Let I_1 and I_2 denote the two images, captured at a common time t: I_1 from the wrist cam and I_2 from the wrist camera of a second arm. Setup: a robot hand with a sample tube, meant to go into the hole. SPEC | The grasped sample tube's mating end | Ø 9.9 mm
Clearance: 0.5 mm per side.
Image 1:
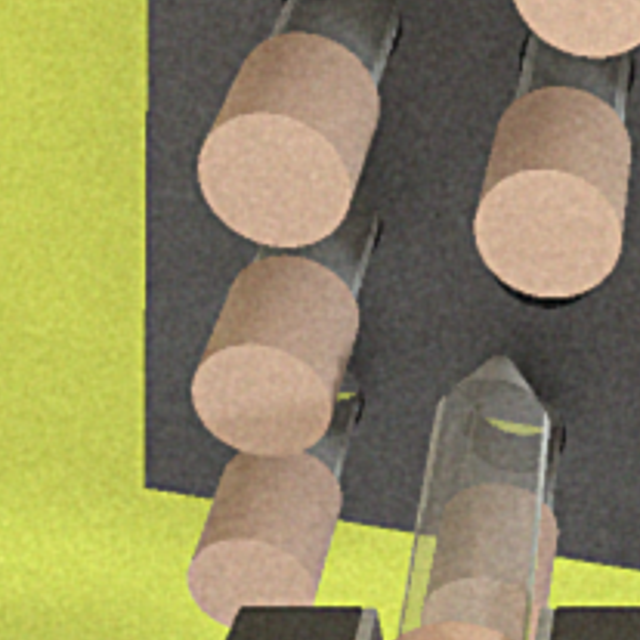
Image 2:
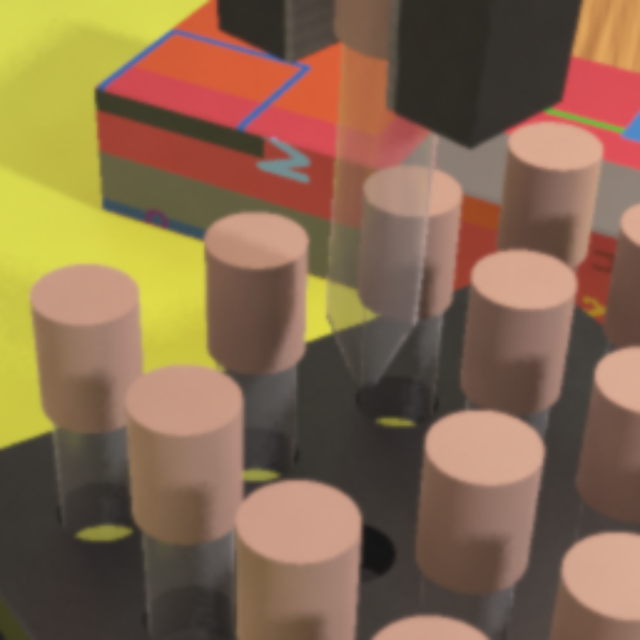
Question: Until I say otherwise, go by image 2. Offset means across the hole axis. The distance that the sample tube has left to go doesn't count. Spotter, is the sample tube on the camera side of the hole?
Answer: No

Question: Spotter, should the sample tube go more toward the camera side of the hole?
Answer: Yes
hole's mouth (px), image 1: (544, 262)
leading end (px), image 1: (499, 367)
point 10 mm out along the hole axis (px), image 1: (535, 316)
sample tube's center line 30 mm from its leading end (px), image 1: (470, 582)
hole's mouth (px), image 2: (350, 552)
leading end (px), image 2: (365, 379)
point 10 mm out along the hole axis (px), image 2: (354, 488)
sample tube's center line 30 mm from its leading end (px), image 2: (386, 137)
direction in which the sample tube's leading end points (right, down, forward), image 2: [-0.06, 0.69, 0.72]
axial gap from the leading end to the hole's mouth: 23.0 mm
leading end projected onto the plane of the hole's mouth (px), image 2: (356, 534)
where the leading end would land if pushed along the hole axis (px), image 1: (524, 238)

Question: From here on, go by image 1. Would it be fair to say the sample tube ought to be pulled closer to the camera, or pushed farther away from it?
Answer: pushed

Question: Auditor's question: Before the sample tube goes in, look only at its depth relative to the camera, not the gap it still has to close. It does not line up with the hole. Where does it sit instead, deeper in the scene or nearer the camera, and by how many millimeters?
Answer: Nearer the camera, 2.4 mm
